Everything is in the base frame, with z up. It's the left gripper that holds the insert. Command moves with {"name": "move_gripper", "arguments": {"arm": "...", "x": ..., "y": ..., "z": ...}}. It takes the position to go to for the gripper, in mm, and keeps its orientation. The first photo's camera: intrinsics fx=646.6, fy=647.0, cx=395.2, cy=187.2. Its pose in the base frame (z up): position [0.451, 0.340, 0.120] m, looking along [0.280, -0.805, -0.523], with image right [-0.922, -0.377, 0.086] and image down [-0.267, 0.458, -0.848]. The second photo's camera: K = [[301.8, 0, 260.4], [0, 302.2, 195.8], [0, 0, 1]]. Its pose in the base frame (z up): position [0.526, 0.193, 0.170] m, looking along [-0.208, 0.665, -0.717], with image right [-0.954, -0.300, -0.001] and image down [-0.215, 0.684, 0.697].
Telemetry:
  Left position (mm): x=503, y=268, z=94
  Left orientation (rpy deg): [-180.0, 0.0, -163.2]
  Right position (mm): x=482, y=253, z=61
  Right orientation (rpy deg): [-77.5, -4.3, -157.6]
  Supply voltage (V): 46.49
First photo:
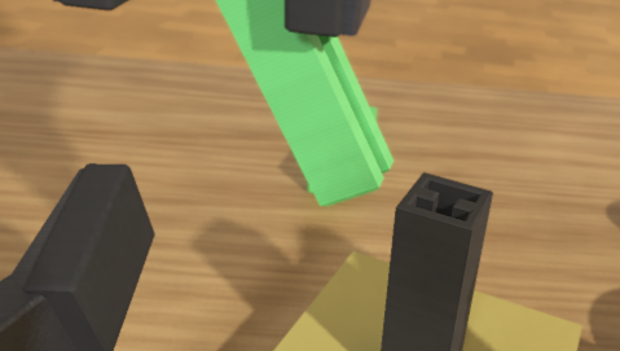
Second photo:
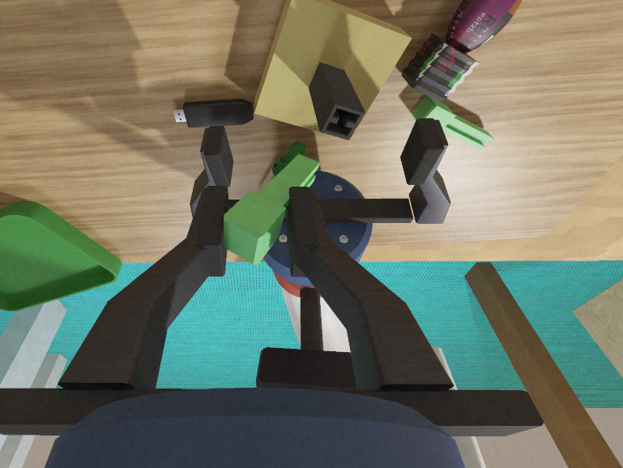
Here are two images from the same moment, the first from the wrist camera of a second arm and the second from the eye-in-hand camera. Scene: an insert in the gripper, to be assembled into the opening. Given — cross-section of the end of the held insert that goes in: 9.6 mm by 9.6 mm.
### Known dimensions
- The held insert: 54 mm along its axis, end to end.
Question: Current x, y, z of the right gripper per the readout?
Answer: x=482, y=253, z=61

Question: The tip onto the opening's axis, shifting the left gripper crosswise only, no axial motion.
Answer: {"name": "move_gripper", "arguments": {"arm": "left", "x": 494, "y": 249, "z": 94}}

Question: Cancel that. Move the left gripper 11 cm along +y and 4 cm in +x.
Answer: {"name": "move_gripper", "arguments": {"arm": "left", "x": 543, "y": 378, "z": 94}}
